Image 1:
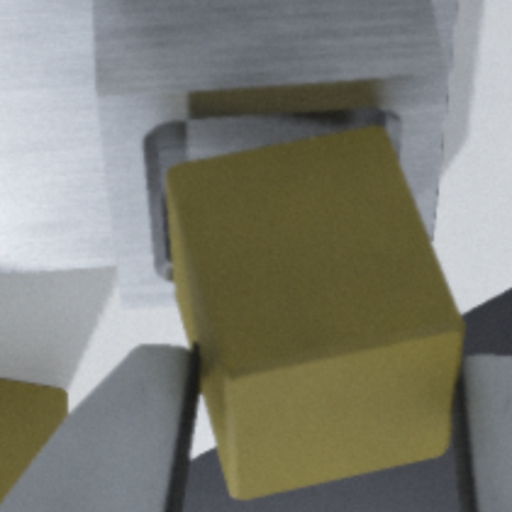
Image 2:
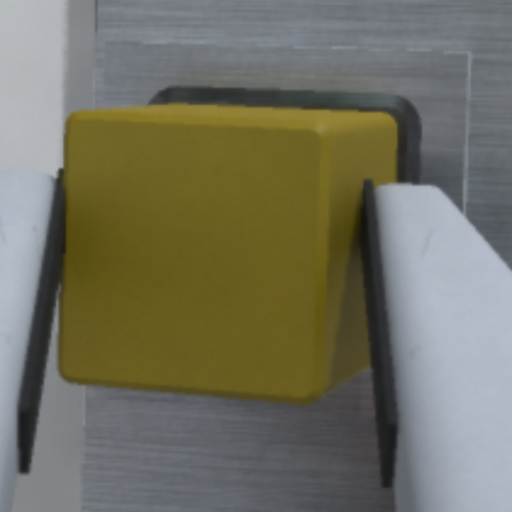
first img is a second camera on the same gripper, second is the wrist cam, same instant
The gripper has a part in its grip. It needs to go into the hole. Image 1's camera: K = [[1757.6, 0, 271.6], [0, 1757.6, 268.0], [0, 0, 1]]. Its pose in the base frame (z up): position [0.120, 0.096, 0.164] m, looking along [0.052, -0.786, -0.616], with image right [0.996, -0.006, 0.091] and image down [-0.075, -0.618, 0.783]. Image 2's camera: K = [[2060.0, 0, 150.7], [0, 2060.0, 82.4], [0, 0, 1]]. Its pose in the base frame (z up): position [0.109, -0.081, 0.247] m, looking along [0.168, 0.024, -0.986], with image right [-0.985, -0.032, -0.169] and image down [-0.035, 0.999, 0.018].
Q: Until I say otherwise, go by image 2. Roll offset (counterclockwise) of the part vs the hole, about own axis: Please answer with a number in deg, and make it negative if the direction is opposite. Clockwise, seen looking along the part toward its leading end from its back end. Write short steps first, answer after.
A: Across its leading end, its midline runs from x=271, y=344 to x=278, y=115
Matched to the hole, that would run from x=271, y=344 to x=278, y=115
So it's rolled about 0°
Answer: 0

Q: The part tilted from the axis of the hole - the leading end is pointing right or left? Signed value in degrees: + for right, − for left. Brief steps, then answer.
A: Leading end at x=275, y=230
20 mm back along its center line: x=219, y=246
If it were straight, that would be at x=252, y=248
The difference has a component of 33.2 px left
At about 10.42 px/mm, that's 33.2 / 10.42 = 3.2 mm
Its back end leans asin(3.2 / 20) = 9° that way, so its leading end points right
Answer: 9
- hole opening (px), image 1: x=273, y=199
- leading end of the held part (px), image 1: x=275, y=213
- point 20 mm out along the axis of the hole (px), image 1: x=289, y=337
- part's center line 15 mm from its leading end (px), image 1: x=309, y=313
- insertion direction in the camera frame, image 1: [-0.09, -0.78, 0.62]
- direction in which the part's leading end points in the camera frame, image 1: [-0.25, -0.76, 0.60]
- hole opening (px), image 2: x=278, y=228
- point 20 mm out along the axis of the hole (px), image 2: x=255, y=246
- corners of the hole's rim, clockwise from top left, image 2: x=159, y=99, x=407, y=108, x=398, y=359, x=151, y=345
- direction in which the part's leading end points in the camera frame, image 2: [0.32, -0.01, 0.95]
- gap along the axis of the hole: 2.1 mm
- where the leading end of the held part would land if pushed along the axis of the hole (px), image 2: x=277, y=228
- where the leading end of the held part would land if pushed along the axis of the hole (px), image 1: x=274, y=199
